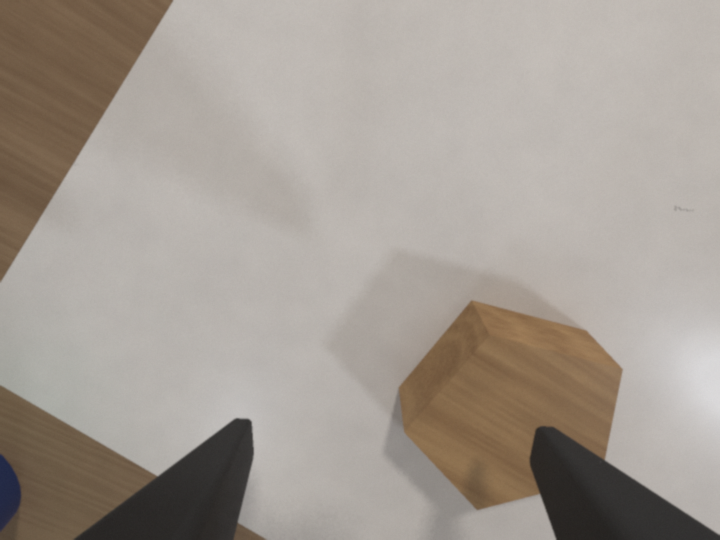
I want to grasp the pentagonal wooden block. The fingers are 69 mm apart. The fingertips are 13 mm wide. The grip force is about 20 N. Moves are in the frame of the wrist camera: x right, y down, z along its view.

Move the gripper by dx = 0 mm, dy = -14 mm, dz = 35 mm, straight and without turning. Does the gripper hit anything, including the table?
Yes

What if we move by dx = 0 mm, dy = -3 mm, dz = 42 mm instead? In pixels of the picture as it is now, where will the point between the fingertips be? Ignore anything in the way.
(384, 385)
